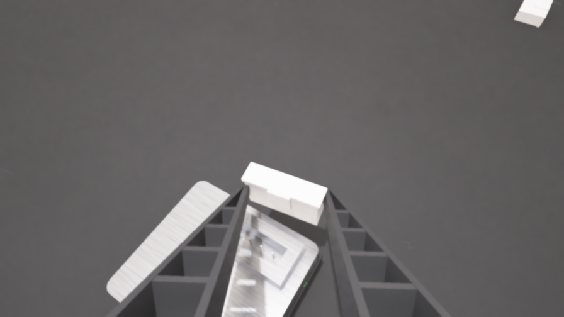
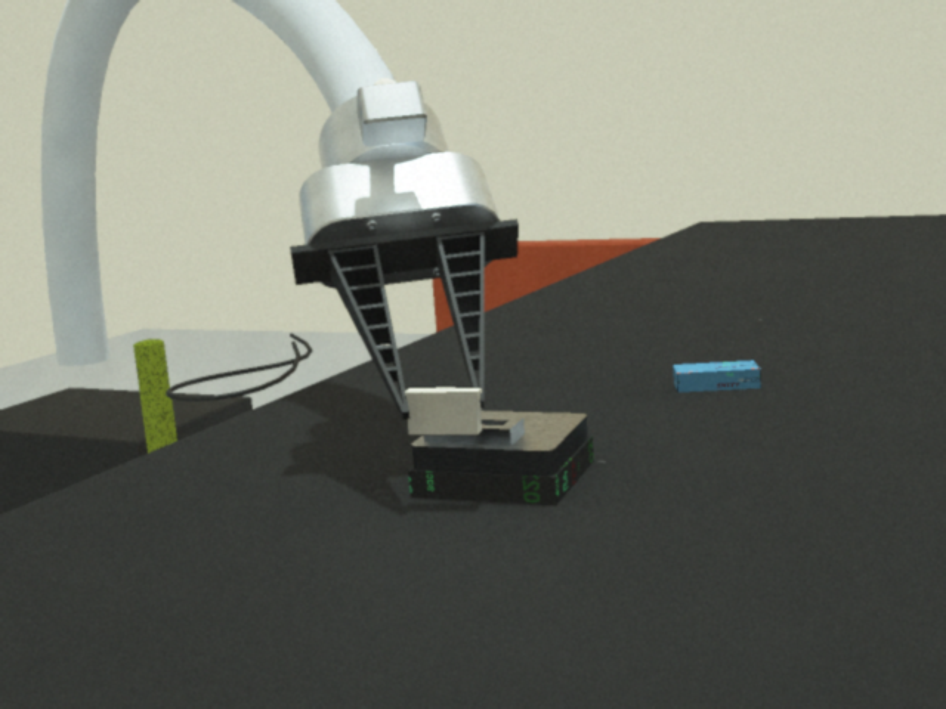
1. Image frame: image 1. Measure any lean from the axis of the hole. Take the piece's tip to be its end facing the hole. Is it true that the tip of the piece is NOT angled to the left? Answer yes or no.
yes
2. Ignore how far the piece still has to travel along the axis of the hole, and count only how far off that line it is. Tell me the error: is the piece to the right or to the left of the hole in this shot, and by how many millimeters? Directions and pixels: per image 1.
To the right, 18.5 millimeters
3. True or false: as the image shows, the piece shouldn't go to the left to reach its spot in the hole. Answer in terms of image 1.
False
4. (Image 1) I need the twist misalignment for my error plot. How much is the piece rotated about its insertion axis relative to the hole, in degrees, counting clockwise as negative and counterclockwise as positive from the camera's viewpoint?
8°
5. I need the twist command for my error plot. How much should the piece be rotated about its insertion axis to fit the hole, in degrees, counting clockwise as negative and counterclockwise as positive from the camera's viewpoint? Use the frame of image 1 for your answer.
-8°
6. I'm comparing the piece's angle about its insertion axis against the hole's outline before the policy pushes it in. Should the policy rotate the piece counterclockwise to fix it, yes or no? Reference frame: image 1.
No.
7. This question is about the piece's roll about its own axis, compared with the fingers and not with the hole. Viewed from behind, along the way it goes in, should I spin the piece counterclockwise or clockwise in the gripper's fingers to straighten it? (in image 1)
counterclockwise
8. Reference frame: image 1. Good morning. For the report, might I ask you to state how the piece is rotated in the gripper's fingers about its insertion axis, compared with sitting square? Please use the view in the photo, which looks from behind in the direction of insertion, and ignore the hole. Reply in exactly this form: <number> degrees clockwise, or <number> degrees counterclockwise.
22 degrees clockwise
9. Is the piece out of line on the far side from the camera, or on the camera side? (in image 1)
On the far side from the camera, 12.9 mm.
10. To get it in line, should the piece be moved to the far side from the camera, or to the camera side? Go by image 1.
To the camera side, 12.9 mm.
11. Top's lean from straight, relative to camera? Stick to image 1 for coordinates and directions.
3° toward the camera.
